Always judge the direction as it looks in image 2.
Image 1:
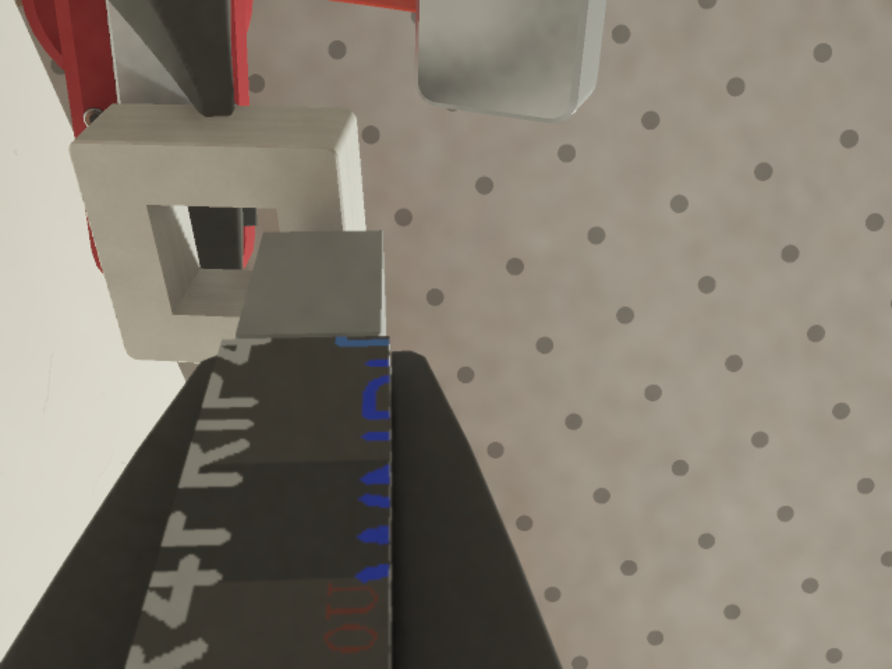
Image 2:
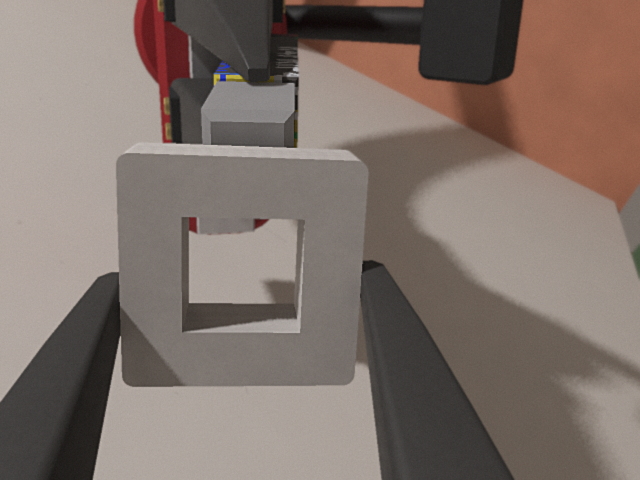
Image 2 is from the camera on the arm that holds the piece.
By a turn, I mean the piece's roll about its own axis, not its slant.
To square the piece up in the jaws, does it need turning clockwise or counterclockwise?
Counterclockwise
